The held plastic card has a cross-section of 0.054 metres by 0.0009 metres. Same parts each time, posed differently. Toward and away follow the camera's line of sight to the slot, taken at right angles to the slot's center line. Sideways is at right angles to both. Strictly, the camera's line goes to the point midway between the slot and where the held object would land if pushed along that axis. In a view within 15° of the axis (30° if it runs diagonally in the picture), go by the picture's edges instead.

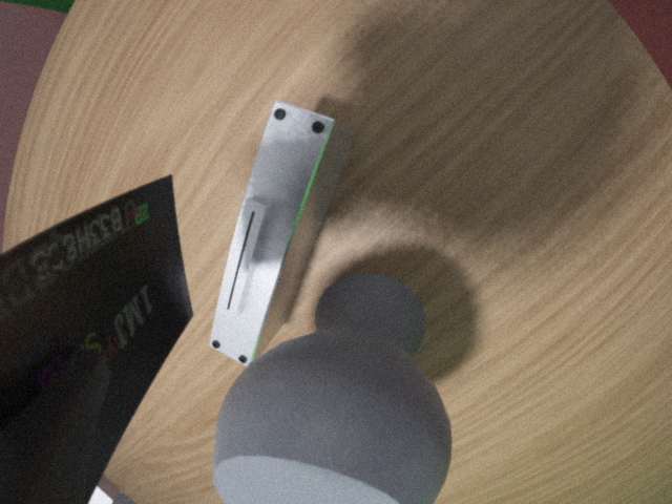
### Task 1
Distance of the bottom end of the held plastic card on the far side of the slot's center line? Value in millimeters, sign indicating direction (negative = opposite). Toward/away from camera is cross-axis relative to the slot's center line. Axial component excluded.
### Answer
-9.1
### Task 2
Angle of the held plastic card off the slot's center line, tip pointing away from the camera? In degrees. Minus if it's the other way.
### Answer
9.8
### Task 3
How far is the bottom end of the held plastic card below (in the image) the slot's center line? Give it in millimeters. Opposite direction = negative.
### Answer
-16.7
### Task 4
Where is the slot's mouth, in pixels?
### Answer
(239, 264)
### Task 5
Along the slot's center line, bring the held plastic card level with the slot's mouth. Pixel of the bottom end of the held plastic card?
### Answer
(236, 224)
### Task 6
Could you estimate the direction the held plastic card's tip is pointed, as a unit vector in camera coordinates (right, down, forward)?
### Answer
[-0.01, -0.38, 0.93]
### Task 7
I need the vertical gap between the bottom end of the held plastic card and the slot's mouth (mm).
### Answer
40.4

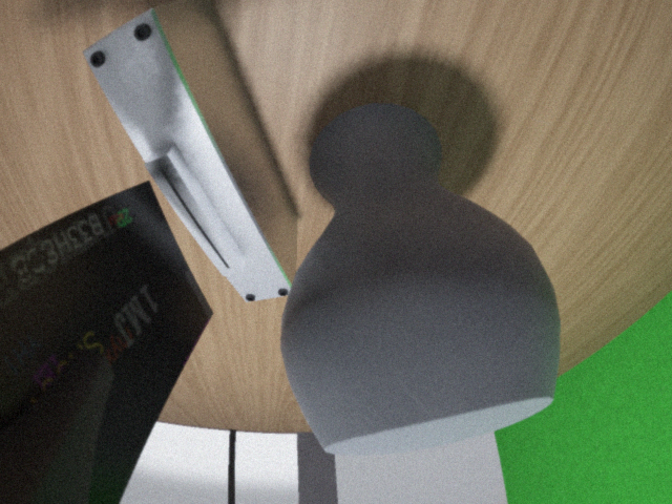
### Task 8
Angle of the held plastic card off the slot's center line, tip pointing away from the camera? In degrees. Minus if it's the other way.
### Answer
21.9
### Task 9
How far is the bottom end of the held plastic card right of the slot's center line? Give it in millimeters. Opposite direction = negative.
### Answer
-3.7
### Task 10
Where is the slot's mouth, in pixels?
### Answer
(198, 225)
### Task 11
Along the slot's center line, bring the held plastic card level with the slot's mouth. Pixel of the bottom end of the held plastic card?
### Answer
(188, 223)
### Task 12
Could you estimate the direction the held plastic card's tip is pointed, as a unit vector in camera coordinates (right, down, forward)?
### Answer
[-0.01, -0.38, 0.93]
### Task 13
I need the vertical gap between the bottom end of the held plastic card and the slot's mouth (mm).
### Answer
13.5

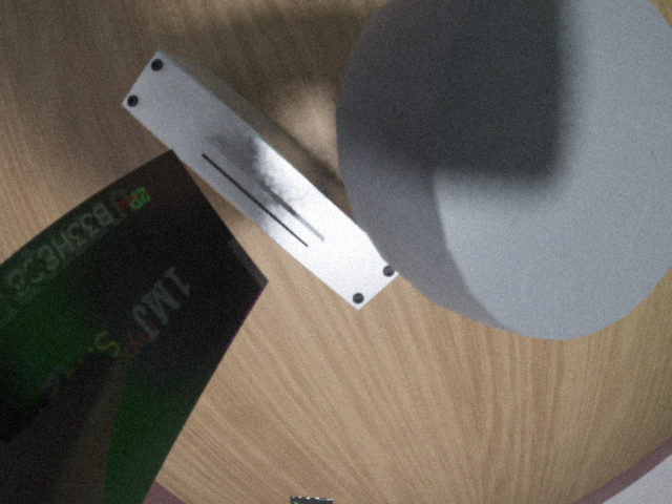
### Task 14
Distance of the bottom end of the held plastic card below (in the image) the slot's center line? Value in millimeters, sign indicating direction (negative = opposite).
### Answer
0.2
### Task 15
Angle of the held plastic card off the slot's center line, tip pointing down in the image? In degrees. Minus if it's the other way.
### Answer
-12.2
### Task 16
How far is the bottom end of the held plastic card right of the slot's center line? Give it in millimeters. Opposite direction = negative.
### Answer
-6.4
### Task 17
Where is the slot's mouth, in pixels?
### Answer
(254, 200)
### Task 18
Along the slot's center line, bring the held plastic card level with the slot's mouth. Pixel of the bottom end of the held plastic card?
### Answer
(238, 201)
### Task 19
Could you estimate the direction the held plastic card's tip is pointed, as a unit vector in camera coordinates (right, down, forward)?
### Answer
[0.24, -0.55, 0.80]
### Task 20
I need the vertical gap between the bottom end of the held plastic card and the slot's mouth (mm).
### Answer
22.2

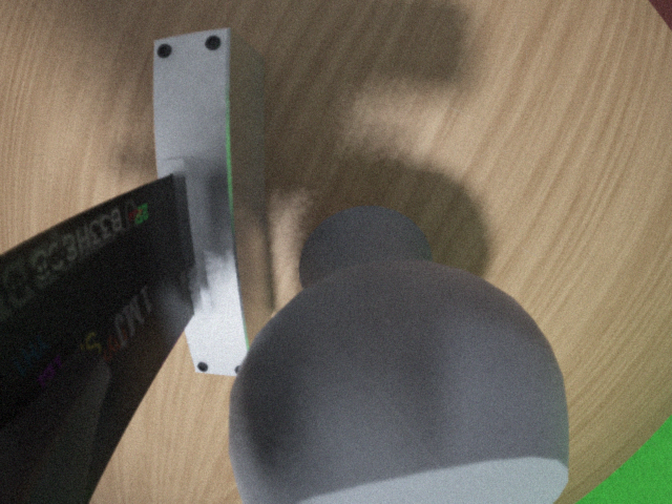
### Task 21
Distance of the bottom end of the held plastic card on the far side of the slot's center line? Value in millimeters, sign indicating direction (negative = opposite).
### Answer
0.0
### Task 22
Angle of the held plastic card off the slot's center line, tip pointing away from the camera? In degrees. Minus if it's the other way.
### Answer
0.0
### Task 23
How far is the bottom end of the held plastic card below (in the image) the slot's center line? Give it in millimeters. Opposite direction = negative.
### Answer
0.0
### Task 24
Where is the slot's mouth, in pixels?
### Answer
(180, 250)
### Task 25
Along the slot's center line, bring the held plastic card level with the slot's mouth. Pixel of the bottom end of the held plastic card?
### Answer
(180, 250)
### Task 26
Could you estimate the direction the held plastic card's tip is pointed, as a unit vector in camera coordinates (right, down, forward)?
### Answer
[-0.01, -0.38, 0.93]
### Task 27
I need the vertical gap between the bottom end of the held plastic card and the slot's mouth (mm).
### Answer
0.2

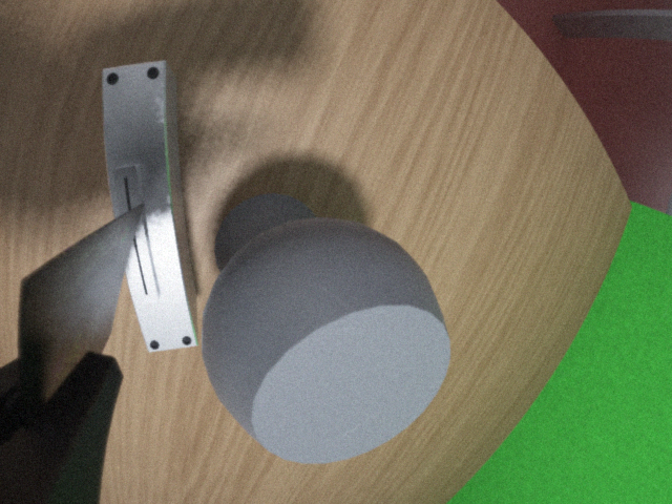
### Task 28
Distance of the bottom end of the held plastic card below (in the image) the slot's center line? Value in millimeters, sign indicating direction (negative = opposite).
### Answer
4.3
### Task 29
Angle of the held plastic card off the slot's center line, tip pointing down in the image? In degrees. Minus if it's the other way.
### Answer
6.9
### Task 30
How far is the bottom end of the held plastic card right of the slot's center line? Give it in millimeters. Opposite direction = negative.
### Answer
-1.1
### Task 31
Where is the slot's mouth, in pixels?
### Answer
(134, 239)
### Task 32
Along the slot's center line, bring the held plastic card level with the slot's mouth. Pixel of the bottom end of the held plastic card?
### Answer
(134, 249)
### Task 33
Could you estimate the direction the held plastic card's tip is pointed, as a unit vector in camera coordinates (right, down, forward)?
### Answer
[-0.38, -0.24, 0.89]
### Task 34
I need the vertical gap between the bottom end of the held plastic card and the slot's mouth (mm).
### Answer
23.7

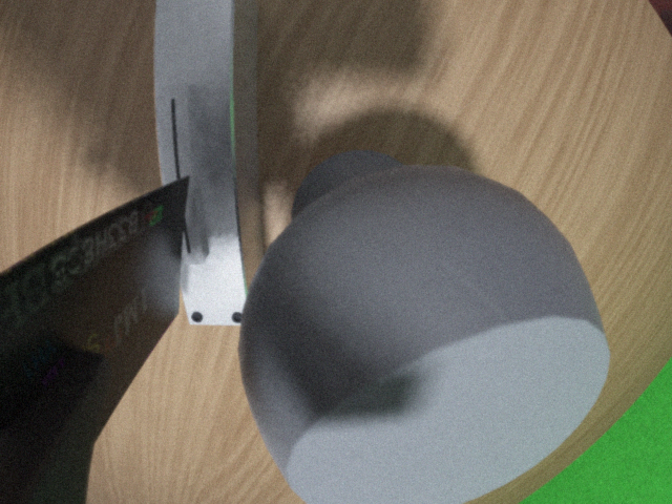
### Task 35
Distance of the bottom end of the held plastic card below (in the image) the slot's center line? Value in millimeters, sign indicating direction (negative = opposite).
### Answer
24.4
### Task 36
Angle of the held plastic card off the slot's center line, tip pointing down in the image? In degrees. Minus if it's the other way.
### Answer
3.3
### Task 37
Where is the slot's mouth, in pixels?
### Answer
(178, 179)
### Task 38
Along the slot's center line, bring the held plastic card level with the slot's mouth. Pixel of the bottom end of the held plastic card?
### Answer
(183, 246)
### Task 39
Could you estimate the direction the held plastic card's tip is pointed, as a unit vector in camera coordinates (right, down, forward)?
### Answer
[-0.01, -0.38, 0.93]
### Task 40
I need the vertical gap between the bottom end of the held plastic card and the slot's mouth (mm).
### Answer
3.2

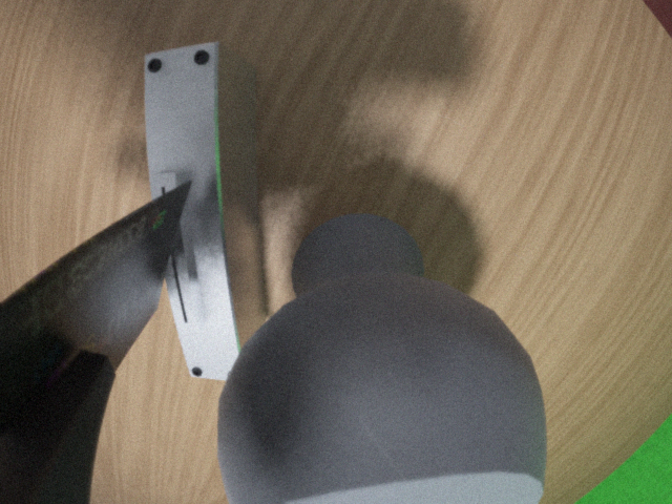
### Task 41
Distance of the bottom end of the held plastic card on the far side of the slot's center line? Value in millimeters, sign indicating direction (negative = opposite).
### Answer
-2.8
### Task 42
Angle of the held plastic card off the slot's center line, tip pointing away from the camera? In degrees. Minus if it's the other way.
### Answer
3.0
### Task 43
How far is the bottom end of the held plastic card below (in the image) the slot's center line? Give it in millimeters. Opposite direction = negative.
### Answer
-3.5
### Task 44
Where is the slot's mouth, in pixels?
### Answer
(173, 260)
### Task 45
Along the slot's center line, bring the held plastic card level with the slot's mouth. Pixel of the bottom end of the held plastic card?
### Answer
(171, 249)
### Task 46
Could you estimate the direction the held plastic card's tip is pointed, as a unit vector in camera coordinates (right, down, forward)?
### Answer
[-0.07, -0.38, 0.92]
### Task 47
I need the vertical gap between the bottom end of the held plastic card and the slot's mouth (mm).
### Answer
1.2

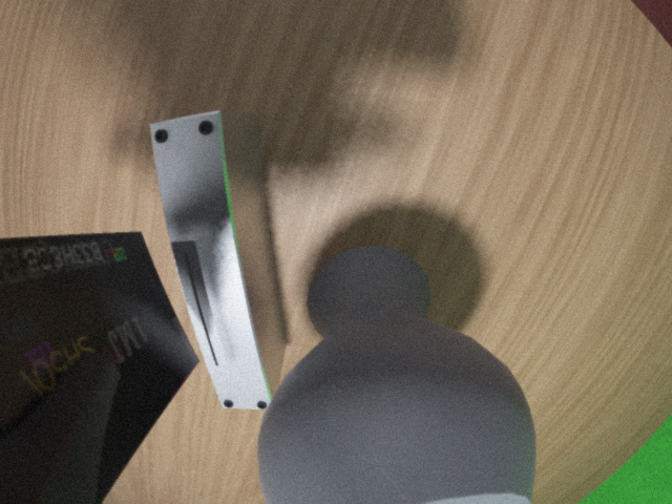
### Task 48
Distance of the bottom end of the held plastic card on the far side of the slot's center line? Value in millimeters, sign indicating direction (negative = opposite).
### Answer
-3.2
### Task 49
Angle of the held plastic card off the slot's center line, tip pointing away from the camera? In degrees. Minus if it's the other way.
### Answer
17.1
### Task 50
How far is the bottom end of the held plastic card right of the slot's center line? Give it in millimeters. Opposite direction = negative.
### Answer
-14.6
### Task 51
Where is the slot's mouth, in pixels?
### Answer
(201, 314)
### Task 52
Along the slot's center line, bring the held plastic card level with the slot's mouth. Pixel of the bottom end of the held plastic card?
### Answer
(176, 287)
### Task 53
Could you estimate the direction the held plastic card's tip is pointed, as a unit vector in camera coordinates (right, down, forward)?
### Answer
[-0.10, -0.07, 0.99]
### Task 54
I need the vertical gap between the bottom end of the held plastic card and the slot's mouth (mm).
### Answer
8.0
